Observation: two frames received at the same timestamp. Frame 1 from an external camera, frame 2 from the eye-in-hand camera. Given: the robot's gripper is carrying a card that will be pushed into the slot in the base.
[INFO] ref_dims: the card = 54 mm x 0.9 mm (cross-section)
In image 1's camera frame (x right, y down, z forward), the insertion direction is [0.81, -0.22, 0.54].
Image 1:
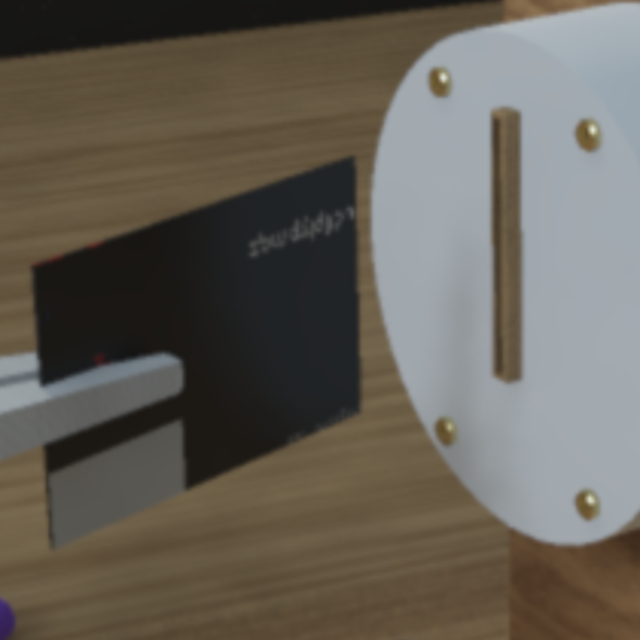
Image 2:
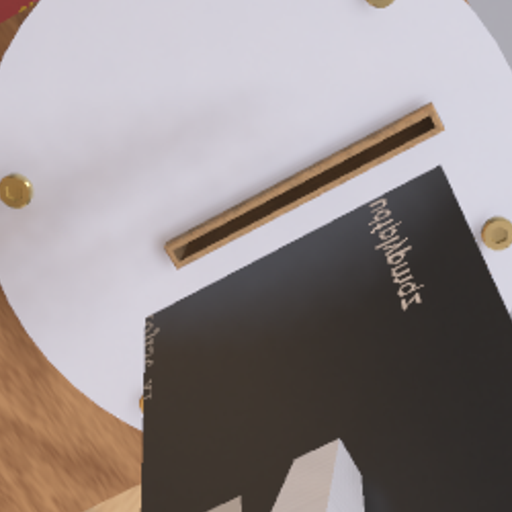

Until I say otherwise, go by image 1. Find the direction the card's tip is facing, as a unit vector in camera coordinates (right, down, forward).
[0.62, -0.29, 0.73]

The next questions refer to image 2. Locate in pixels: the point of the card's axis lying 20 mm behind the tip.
[302, 313]

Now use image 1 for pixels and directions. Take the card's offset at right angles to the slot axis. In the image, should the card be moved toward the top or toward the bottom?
Top

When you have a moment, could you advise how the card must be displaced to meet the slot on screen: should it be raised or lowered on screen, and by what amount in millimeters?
Raised, 0.7 mm

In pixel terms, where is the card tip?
[357, 286]

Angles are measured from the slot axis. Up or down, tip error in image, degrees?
Up 6°

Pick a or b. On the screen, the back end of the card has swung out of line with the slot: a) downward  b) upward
a

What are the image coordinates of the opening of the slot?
[497, 249]

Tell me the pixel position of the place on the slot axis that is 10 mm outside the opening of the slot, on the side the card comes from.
[458, 258]

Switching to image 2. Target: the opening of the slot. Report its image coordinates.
[301, 190]

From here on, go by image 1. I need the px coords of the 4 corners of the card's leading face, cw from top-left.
[352, 162], [356, 162], [362, 406], [358, 405]

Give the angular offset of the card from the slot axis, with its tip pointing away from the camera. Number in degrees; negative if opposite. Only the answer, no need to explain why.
15

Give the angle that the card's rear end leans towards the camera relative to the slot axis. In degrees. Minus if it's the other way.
15

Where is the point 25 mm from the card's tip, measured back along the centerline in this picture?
[273, 319]

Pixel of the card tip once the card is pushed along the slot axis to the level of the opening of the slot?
[498, 252]

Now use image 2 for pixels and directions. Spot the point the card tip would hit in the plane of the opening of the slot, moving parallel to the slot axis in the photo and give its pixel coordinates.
[299, 193]

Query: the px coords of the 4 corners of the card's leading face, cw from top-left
[152, 313], [432, 167], [434, 172], [155, 317]

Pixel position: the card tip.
[289, 244]
